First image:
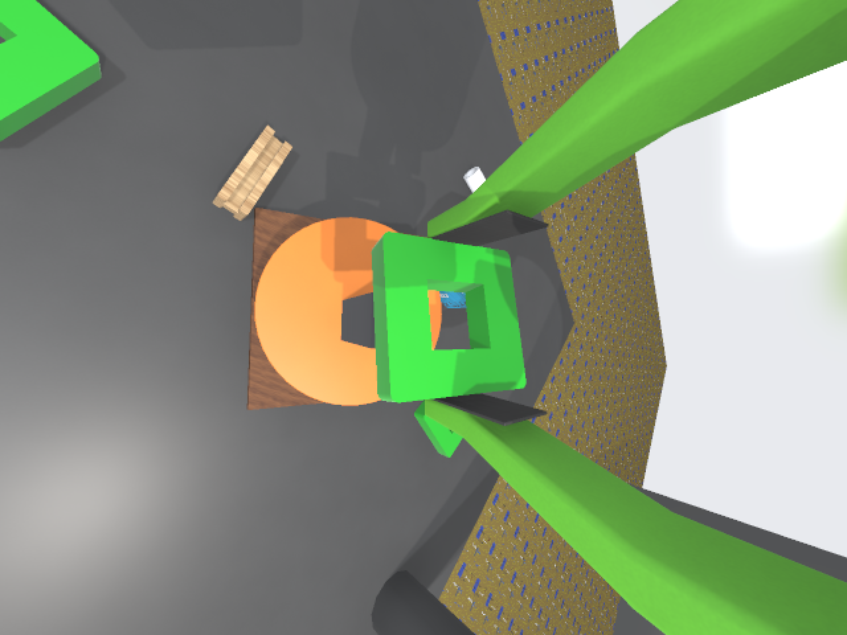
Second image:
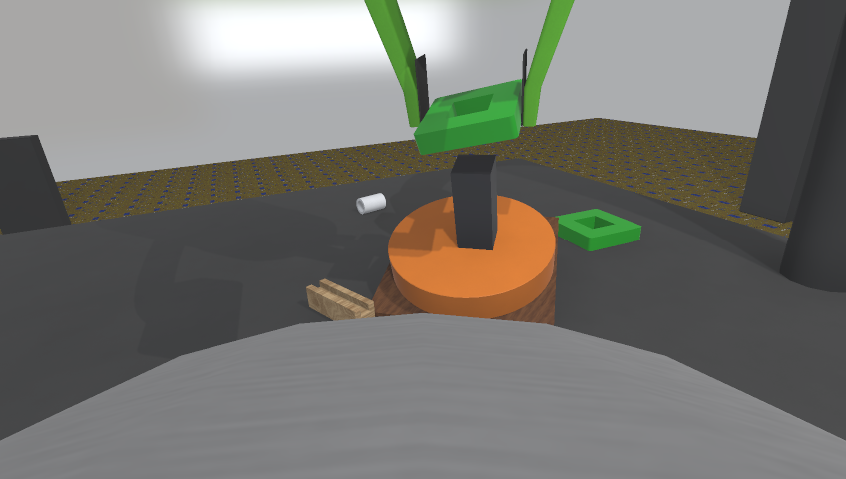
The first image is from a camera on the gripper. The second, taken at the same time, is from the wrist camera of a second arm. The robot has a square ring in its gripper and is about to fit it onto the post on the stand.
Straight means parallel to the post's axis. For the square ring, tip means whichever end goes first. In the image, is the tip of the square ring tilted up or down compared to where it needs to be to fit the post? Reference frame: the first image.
down

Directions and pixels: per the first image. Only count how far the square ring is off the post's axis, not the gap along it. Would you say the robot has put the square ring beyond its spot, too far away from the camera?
Yes

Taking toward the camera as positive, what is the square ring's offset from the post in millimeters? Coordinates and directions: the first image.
-12.4 mm

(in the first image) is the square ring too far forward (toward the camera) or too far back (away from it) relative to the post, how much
too far back, 12.4 mm
